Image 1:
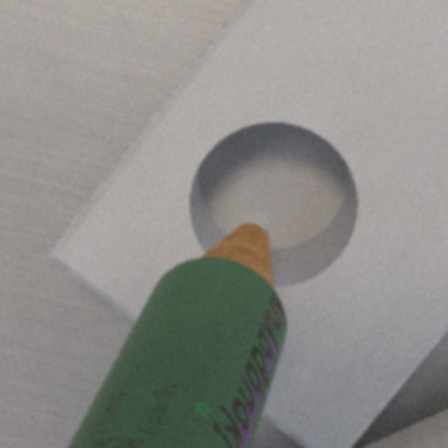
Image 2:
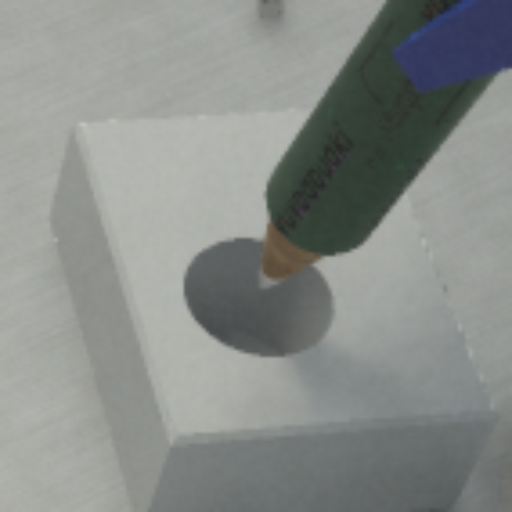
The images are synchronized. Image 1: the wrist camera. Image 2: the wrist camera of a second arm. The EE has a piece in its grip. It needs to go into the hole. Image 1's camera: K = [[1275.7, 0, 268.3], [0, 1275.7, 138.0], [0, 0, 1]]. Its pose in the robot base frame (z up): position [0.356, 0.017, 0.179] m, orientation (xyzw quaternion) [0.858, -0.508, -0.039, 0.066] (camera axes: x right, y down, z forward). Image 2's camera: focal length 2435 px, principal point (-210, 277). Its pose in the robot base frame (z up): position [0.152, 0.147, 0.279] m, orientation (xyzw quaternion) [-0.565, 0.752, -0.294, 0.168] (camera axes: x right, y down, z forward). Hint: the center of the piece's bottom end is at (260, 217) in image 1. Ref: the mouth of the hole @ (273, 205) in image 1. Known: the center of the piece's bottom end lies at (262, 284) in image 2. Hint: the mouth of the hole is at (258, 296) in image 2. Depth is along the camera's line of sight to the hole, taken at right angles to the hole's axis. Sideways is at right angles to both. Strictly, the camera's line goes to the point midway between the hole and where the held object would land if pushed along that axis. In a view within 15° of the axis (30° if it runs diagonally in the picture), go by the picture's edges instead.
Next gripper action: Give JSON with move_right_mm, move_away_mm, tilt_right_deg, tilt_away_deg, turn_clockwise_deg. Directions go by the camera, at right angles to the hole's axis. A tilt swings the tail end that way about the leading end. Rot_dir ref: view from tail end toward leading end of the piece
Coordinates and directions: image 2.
{"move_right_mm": 0.1, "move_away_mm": 1.7, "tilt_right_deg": -8, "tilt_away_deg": 14, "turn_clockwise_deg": 0}

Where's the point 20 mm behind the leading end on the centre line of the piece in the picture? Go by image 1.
(228, 293)

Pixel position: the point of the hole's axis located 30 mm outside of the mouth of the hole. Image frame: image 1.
(274, 265)

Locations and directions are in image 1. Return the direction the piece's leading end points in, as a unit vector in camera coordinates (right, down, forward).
[0.17, -0.35, 0.92]

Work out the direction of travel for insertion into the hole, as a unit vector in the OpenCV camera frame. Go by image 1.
[0.00, -0.15, 0.99]

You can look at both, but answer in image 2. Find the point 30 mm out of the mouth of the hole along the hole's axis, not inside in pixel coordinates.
(311, 151)

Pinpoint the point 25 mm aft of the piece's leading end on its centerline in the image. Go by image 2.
(319, 206)

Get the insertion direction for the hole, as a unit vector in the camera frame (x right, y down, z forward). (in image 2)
[-0.08, 0.63, 0.77]

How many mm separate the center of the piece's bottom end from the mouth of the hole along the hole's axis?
4 mm

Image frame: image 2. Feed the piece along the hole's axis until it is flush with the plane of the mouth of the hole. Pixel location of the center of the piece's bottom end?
(254, 304)

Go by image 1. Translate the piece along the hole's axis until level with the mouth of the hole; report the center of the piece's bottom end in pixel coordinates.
(260, 209)
